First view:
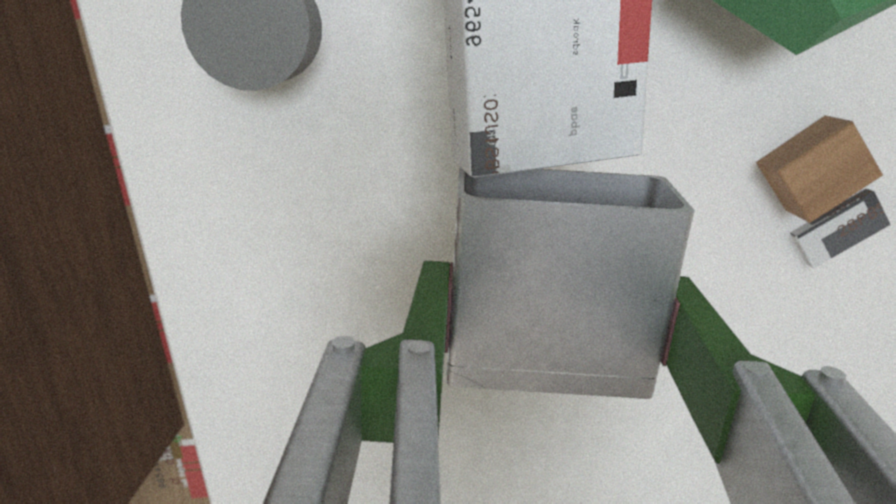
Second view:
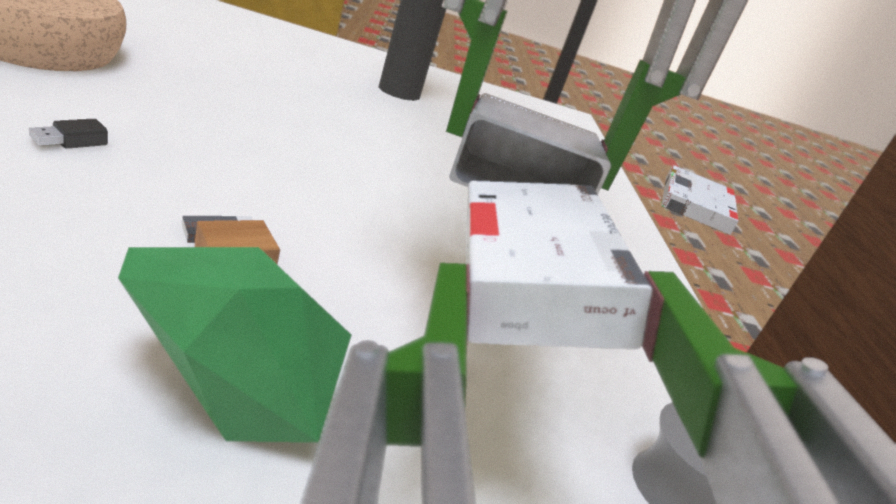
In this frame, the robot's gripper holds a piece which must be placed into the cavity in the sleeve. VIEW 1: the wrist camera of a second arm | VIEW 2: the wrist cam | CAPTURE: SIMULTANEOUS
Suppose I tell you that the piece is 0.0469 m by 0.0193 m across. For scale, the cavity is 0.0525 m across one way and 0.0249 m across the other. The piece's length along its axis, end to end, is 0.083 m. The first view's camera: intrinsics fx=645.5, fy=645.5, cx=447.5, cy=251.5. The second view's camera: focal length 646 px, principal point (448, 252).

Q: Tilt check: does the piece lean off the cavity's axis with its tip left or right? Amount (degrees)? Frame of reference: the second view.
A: Left, 5.8°
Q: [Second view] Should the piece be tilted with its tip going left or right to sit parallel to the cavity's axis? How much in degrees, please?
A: Right, 5.8°
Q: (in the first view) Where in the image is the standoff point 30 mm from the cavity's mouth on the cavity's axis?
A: (585, 62)
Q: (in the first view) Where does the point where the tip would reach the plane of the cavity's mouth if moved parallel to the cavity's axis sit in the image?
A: (543, 170)
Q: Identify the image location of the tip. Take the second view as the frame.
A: (529, 207)
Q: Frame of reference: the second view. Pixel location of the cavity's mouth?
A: (528, 171)
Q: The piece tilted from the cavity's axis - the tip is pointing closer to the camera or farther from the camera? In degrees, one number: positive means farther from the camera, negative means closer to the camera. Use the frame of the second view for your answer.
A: -2.3
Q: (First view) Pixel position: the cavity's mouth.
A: (568, 186)
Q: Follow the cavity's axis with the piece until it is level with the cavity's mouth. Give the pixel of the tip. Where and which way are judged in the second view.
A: (529, 204)
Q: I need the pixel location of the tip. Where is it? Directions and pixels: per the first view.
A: (545, 157)
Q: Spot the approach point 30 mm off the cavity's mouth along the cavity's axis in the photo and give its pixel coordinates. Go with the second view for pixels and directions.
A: (527, 194)
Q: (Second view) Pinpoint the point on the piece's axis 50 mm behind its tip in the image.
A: (543, 262)
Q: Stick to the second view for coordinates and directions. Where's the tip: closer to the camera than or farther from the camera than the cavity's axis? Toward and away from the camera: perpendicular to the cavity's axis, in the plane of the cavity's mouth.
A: Farther
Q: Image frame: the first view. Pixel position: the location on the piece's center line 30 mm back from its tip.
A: (546, 38)
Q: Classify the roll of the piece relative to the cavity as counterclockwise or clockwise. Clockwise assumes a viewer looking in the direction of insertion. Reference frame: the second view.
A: Counterclockwise
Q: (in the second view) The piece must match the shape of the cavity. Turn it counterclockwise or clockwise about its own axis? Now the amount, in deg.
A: Clockwise, 16.7°
